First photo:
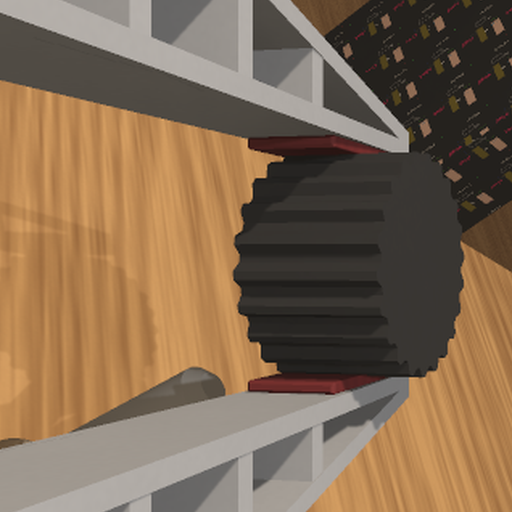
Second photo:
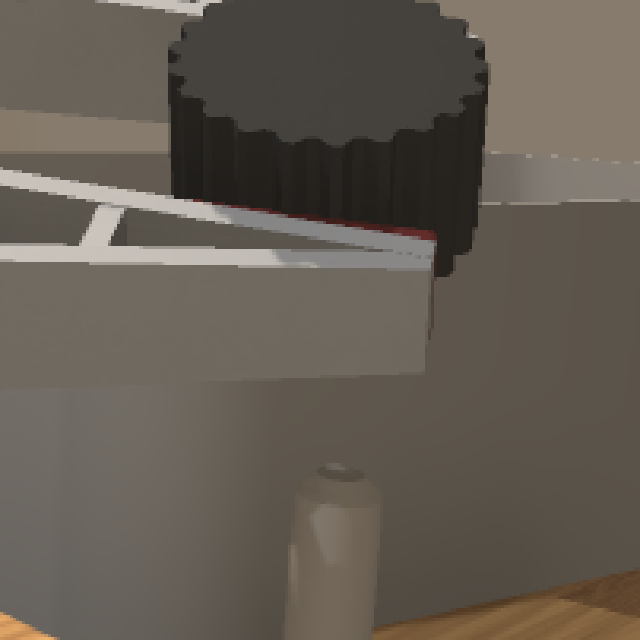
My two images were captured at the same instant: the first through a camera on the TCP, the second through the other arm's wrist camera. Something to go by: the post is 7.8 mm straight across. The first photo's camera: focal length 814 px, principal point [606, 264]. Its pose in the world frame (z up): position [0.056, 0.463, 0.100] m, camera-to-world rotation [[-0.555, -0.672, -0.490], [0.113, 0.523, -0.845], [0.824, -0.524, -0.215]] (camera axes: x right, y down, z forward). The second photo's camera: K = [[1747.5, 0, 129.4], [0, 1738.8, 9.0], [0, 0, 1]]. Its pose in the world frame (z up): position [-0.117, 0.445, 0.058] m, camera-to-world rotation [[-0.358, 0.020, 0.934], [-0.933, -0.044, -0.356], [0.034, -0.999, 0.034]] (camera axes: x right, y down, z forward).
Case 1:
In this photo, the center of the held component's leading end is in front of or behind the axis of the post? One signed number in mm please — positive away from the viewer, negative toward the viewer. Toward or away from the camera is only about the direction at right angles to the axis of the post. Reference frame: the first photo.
-2.7
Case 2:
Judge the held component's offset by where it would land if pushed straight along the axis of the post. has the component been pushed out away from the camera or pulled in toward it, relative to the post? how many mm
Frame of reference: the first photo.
pulled in toward the camera, 2.7 mm
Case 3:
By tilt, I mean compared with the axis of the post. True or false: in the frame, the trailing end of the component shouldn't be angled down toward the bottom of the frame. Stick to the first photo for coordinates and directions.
True
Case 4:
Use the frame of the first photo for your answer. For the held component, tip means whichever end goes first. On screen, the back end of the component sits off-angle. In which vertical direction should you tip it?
Up
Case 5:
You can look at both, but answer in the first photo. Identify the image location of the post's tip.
[213, 387]
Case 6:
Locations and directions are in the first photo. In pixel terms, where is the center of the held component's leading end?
[300, 264]
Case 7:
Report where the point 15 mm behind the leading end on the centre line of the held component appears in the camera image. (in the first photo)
[411, 264]
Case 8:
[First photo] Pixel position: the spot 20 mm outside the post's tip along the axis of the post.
[334, 323]
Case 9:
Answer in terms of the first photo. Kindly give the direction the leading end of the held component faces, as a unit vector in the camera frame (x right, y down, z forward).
[-0.99, 0.00, 0.16]
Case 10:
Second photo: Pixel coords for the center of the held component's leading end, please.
[323, 212]
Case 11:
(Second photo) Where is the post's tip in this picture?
[340, 473]
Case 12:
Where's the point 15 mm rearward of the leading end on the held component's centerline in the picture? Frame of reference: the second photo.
[326, 75]
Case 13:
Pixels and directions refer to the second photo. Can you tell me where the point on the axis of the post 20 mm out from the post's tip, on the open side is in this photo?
[359, 250]
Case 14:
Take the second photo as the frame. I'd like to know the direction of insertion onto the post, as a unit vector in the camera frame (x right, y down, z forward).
[-0.07, 1.00, 0.06]
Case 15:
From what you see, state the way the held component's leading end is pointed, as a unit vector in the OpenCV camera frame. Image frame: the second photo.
[0.04, 0.87, 0.50]
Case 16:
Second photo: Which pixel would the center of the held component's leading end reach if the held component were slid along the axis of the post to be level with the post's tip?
[305, 440]
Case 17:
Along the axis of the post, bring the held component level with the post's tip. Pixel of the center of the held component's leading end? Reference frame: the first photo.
[166, 337]
